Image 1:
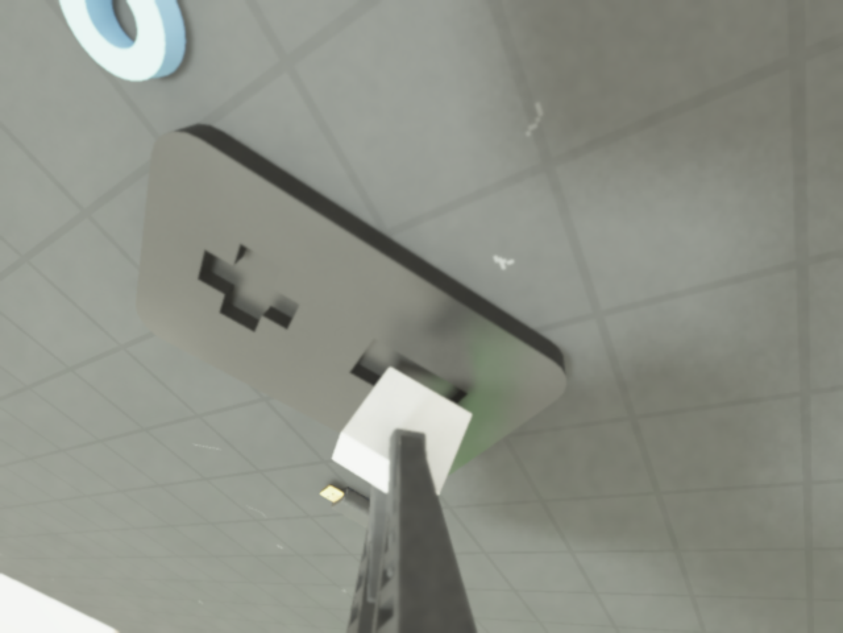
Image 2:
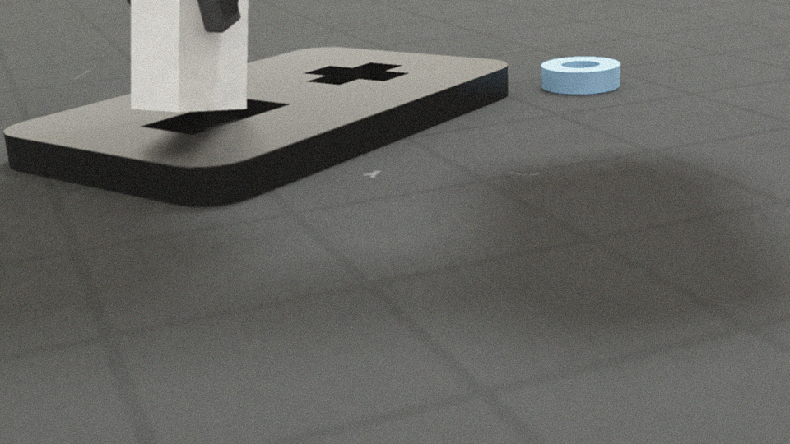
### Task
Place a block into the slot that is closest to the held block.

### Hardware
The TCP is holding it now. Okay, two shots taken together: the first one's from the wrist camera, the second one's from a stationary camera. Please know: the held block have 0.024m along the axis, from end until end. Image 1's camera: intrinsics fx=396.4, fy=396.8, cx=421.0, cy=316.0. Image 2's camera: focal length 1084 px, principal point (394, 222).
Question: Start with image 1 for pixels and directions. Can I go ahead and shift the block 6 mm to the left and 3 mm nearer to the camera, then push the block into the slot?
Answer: No. Tilt the block's rear end 11 degrees to the right, pivoting on its leading end. Turn it 12 degrees clockwise, as seen from its rear end. Then make that move, and guide it straight in.
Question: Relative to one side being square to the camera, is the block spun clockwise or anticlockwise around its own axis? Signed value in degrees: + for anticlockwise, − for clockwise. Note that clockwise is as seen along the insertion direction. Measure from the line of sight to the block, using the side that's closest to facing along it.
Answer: 1
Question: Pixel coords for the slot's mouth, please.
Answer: (407, 383)
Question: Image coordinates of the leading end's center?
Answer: (423, 403)
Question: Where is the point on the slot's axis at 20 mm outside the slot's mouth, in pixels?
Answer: (387, 445)
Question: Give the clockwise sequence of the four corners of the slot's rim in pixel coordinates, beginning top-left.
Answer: (373, 338), (468, 393), (436, 421), (349, 372)
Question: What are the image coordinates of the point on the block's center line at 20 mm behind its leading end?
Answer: (390, 461)
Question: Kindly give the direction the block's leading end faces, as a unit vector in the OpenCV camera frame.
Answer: [0.38, -0.50, 0.78]
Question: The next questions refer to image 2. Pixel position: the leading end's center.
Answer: (190, 108)
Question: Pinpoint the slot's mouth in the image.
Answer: (217, 115)
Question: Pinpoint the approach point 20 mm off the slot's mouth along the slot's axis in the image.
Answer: (207, 21)
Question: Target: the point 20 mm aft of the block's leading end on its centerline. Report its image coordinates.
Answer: (191, 11)
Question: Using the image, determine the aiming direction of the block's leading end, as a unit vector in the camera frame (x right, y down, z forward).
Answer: [-0.04, 0.99, 0.15]
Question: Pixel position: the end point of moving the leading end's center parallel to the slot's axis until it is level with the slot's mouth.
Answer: (192, 121)
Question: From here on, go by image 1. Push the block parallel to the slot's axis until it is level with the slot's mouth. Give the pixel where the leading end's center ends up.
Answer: (425, 395)
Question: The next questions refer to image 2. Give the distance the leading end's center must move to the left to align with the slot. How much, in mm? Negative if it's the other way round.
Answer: -5
